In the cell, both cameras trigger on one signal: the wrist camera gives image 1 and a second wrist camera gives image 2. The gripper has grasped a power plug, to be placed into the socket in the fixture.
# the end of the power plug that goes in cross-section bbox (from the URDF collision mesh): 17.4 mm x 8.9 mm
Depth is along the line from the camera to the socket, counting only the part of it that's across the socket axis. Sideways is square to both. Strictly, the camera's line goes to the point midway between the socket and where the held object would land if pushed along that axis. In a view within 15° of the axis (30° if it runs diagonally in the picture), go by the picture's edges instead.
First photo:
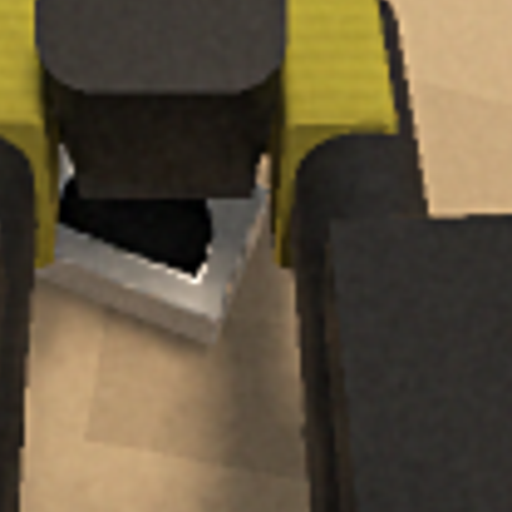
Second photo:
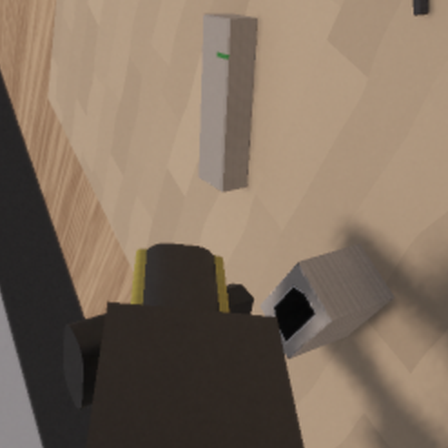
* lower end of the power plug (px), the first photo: (167, 156)
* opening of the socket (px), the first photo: (138, 212)
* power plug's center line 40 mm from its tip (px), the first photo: (161, 30)
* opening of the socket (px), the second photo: (291, 312)
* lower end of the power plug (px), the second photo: (238, 313)
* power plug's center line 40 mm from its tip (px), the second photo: (86, 362)
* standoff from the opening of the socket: 15.9 mm
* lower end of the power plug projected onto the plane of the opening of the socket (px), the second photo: (288, 296)
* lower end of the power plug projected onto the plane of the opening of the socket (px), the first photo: (169, 191)
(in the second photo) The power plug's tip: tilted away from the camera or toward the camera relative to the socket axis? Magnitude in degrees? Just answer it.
0°
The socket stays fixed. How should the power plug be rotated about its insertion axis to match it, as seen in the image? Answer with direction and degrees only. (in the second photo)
clockwise 22 degrees
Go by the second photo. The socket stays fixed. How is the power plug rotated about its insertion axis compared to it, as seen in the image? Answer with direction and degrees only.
counterclockwise 22 degrees
